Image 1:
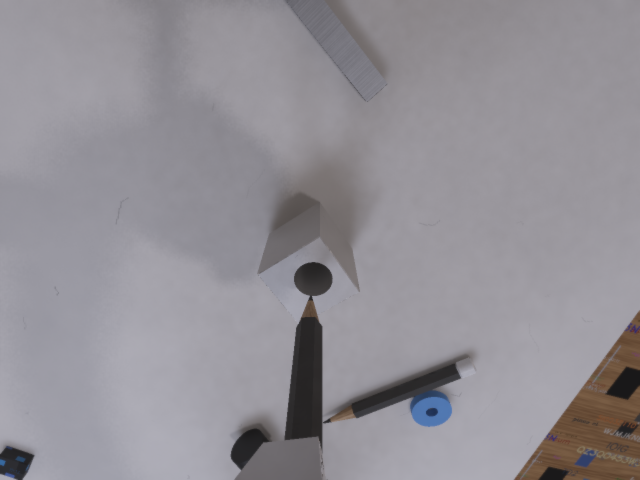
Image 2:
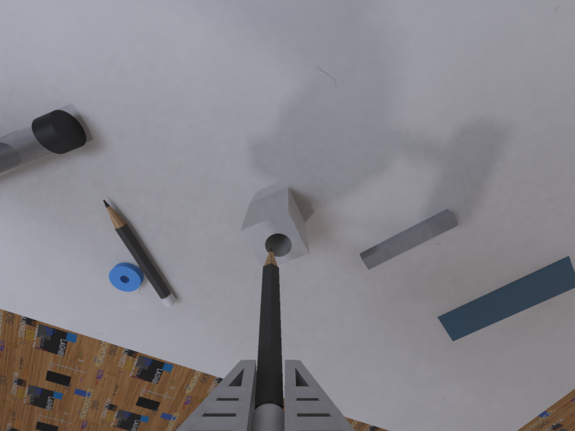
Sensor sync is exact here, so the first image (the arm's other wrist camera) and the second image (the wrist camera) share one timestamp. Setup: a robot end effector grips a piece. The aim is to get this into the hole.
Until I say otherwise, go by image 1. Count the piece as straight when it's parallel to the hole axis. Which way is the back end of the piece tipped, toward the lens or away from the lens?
Toward the lens
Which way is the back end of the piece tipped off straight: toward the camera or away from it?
The back end is tipped toward the camera.
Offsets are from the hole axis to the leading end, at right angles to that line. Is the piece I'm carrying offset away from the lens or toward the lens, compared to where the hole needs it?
It's offset away from the lens.
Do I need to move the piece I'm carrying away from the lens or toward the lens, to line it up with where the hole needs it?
I need to move it toward the lens.
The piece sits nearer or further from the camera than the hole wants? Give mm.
Further, 4.4 mm.
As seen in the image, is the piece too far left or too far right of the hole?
Too far left
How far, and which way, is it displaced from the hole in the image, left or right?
0.8 mm left
